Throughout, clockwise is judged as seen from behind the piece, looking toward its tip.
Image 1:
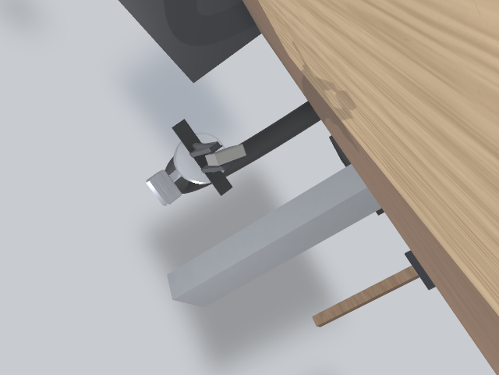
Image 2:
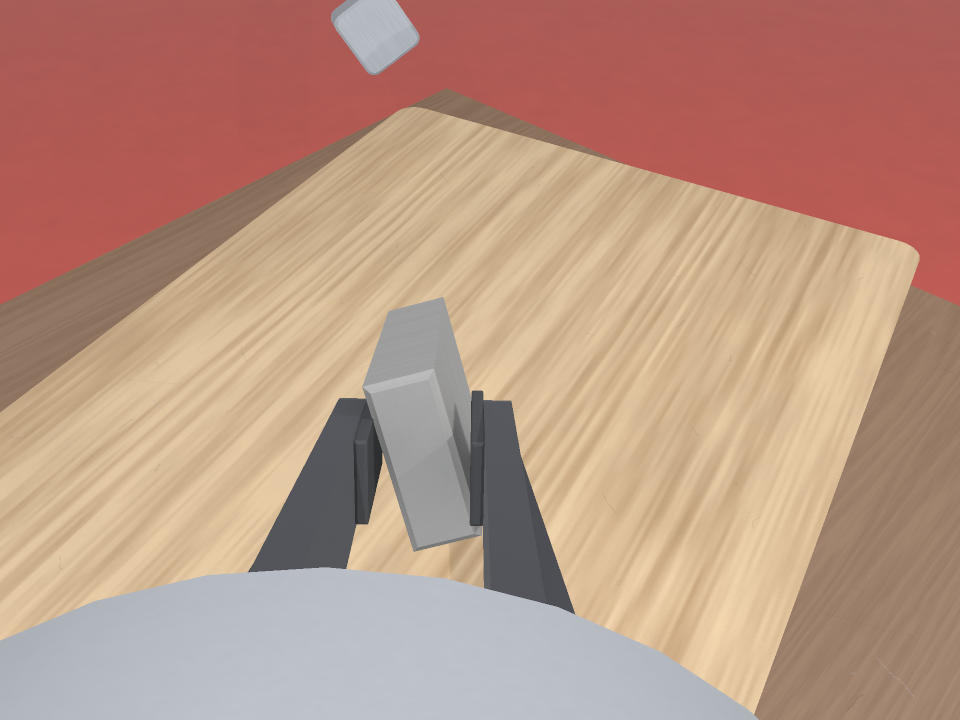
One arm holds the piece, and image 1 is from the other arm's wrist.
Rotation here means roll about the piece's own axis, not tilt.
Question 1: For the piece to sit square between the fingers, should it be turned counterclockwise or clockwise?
Clockwise
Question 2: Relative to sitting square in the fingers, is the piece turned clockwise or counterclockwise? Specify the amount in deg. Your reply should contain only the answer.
16 degrees counterclockwise
